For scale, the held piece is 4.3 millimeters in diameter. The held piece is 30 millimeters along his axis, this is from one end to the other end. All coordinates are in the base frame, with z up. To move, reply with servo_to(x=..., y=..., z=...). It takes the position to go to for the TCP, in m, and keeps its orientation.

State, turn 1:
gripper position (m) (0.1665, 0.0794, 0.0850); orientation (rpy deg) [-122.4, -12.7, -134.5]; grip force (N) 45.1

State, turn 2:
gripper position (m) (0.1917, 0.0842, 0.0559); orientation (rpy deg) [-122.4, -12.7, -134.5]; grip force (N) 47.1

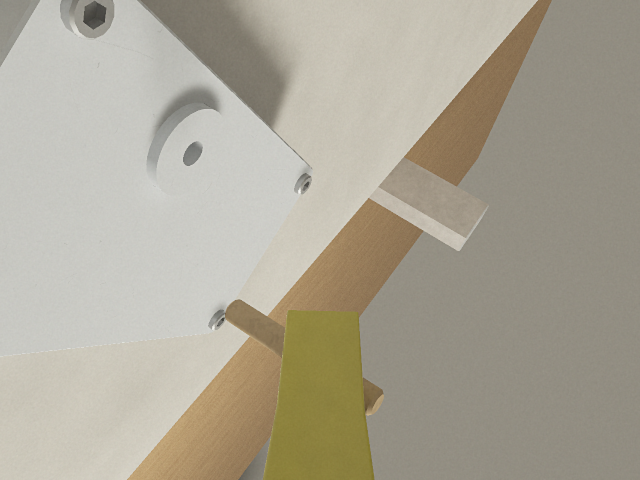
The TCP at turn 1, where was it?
(0.1665, 0.0794, 0.0850)
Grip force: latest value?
47.1 N
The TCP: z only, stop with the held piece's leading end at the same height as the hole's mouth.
servo_to(x=0.1917, y=0.0842, z=0.0361)
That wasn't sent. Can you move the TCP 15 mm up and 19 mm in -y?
servo_to(x=0.1917, y=0.0652, z=0.0709)
